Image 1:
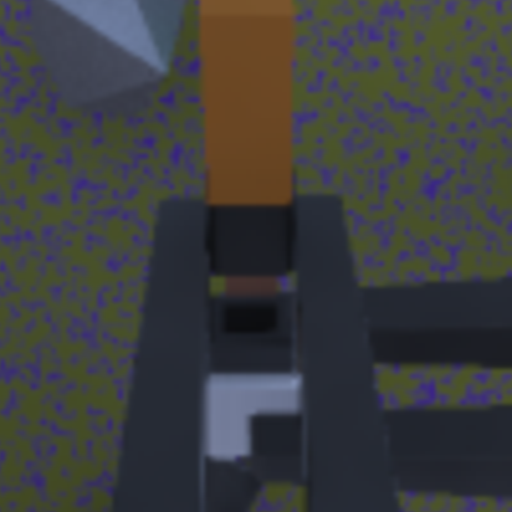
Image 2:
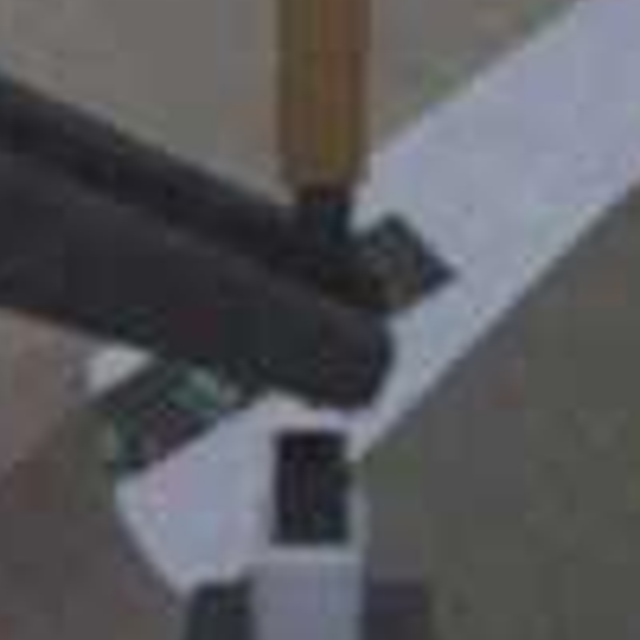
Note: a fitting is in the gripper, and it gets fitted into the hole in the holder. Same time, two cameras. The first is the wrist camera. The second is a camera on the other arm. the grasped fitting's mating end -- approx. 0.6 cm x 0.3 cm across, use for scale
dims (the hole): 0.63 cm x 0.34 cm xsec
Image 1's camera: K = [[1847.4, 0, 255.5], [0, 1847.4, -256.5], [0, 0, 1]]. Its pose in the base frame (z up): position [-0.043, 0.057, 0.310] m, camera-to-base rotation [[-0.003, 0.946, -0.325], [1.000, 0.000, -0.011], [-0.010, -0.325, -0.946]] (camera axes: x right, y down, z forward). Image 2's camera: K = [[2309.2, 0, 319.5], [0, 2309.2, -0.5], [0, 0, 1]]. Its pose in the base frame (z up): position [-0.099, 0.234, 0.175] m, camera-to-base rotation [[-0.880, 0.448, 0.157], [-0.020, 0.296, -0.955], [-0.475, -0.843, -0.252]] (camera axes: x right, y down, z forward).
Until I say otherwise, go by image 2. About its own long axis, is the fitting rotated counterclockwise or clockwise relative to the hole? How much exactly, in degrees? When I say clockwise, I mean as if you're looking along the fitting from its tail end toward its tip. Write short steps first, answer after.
Across its tip, its midline runs from [305, 394] to [340, 394]
Matched to the hole, that would run from [305, 394] to [340, 394]
So it's rolled about 0°
Final answer: 0 deg

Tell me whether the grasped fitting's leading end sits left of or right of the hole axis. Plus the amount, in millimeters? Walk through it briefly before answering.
Tip at [323, 394], hole at [309, 451]
Gap along the axis ≈ 5.5 mm
Pushed straight in, it lands at [323, 451]
Its miss has a component of 13.4 px right
Scale that way ≈ 11.55 px/mm
Offset = 13.4 / 11.55 = 1.2 mm
Final answer: 1.2 mm right
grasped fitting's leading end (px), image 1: [251, 282]
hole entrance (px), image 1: [251, 317]
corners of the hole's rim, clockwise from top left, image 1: [223, 304], [279, 303], [279, 330], [223, 331]
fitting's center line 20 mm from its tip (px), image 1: [249, 178]
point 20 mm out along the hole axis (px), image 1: [249, 217]
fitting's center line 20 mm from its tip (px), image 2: [322, 177]
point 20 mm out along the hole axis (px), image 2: [309, 237]
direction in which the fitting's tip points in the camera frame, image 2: [0.00, 0.96, 0.30]
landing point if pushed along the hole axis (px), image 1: [252, 308]

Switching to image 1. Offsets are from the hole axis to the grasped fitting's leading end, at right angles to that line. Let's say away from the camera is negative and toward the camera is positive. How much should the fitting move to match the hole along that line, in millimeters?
+1.2 mm
